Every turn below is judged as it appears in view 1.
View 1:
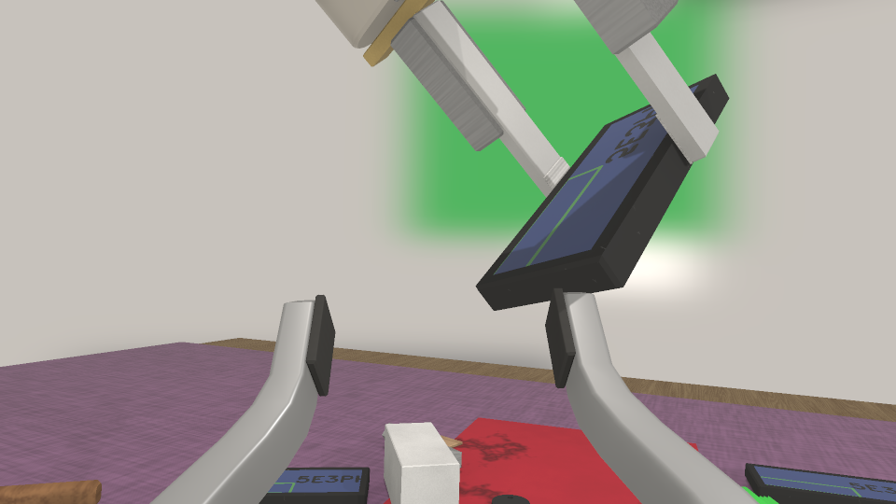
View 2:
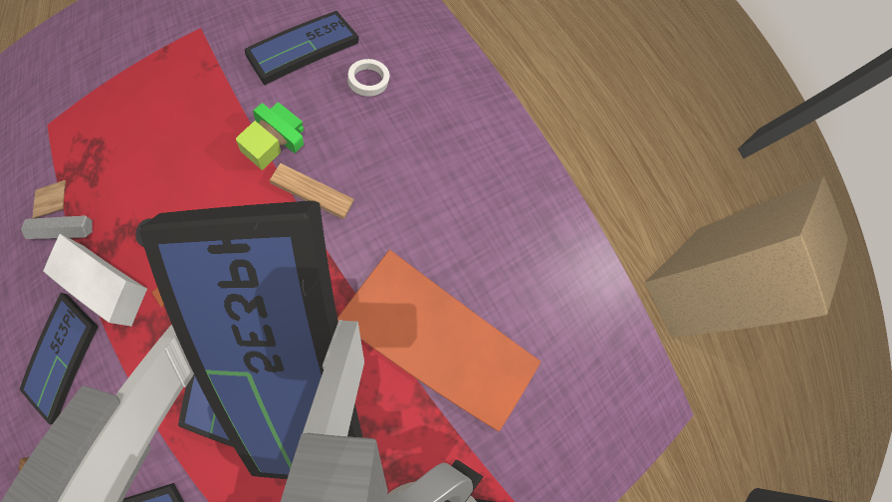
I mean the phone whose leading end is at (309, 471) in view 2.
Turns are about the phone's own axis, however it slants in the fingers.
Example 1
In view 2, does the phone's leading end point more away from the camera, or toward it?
Away

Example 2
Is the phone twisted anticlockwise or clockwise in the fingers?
Clockwise

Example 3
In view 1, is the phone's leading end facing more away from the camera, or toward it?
Toward
